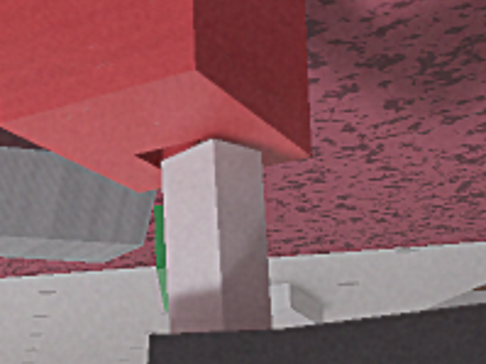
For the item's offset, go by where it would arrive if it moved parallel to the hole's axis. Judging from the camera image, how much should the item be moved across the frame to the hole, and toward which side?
4.1 mm toward the left
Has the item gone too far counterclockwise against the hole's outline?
Yes
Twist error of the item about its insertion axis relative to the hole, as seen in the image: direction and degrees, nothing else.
counterclockwise 20°
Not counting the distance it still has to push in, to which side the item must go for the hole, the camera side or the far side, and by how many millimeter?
To the far side, 2.9 mm.
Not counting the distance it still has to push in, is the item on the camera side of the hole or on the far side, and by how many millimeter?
On the camera side, 2.9 mm.
